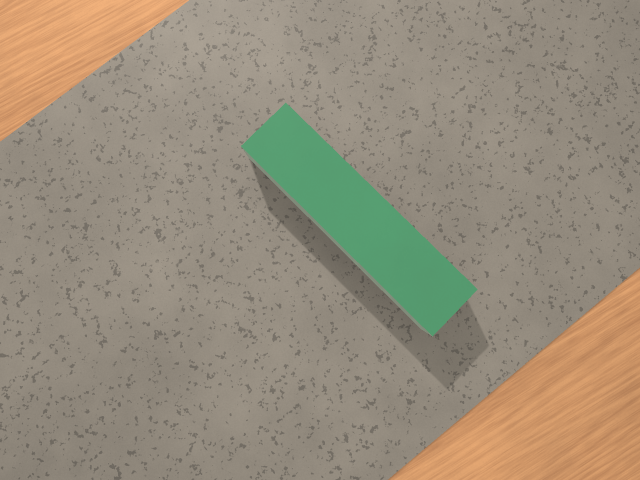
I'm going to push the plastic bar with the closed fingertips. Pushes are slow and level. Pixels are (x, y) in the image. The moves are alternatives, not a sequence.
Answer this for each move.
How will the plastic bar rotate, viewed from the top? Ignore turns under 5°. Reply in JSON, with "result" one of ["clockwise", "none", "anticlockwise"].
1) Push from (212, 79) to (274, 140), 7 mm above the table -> {"result": "none"}
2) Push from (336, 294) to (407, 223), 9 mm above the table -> {"result": "anticlockwise"}
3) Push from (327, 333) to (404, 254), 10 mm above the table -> {"result": "anticlockwise"}
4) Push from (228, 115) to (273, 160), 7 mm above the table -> {"result": "none"}
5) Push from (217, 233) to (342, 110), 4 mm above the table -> {"result": "clockwise"}
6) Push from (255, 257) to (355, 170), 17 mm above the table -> {"result": "clockwise"}
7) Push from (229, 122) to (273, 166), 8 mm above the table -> {"result": "none"}
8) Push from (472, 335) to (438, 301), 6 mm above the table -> {"result": "none"}
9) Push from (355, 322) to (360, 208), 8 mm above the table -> {"result": "anticlockwise"}
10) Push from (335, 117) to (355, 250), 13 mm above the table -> {"result": "anticlockwise"}
